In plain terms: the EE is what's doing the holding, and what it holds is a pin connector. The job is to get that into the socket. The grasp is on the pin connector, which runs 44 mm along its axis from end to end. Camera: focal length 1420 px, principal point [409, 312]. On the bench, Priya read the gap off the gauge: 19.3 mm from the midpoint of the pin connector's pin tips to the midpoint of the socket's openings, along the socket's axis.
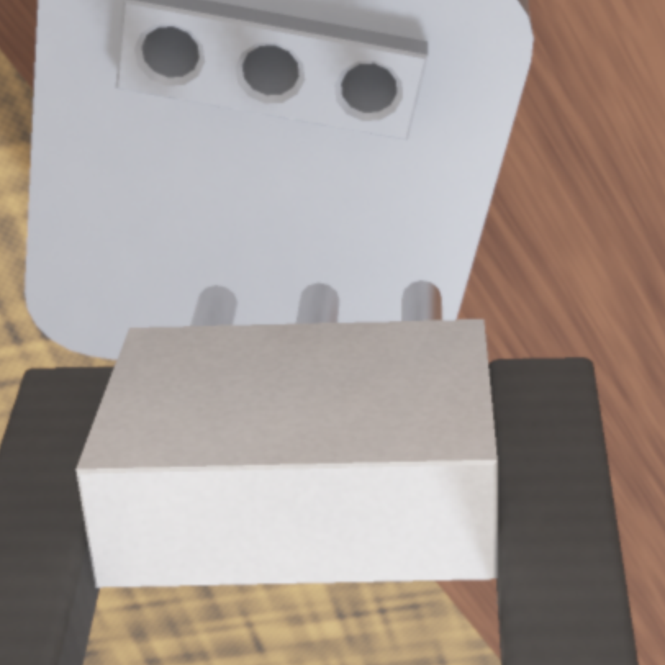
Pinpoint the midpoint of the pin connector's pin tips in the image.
[319, 300]
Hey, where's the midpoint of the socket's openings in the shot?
[270, 73]
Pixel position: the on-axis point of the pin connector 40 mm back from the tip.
[294, 498]
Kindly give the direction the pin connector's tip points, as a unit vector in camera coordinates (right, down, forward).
[0.00, -0.46, 0.89]
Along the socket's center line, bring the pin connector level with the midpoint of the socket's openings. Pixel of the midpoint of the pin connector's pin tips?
[327, 208]
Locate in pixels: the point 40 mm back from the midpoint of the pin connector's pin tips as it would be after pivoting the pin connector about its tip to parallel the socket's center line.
[297, 558]
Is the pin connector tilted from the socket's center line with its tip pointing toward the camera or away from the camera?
away
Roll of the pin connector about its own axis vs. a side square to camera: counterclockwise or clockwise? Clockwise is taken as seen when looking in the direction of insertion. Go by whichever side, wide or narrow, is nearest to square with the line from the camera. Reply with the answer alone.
counterclockwise
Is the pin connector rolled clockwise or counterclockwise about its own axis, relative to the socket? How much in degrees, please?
counterclockwise, 13.3 deg
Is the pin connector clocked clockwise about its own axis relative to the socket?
no
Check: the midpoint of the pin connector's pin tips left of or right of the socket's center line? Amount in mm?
right, 9.0 mm
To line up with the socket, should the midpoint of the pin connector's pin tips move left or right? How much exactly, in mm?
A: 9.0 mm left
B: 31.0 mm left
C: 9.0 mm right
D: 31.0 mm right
A
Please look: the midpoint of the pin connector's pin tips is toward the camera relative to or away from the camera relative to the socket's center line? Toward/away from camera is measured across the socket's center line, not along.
away
